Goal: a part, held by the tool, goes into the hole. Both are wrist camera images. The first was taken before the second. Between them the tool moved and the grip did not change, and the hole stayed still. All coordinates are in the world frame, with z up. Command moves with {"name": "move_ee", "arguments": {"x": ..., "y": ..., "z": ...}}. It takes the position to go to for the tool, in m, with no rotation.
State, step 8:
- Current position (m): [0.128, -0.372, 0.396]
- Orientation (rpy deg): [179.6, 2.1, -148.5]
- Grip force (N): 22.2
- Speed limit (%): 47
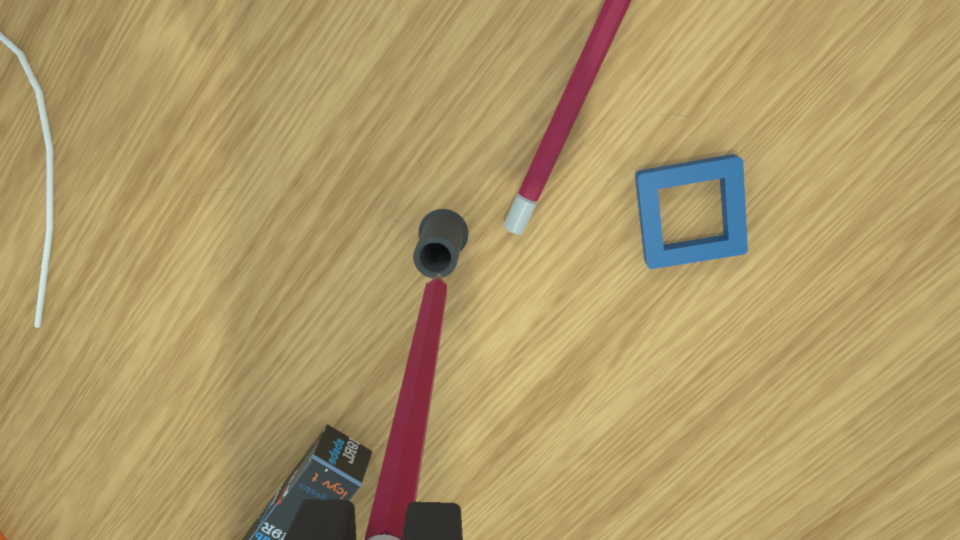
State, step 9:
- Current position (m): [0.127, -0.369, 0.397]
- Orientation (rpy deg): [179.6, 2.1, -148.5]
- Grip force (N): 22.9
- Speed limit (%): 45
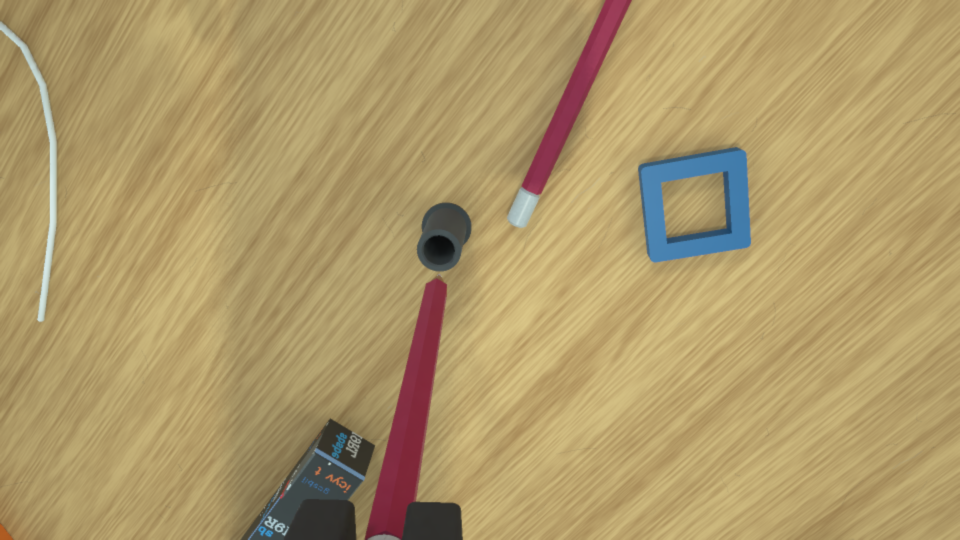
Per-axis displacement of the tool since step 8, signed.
[-0.001, 0.003, 0.001]

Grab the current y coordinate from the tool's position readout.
-0.369

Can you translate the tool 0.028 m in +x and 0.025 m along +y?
{"name": "move_ee", "arguments": {"x": 0.155, "y": -0.344, "z": 0.397}}
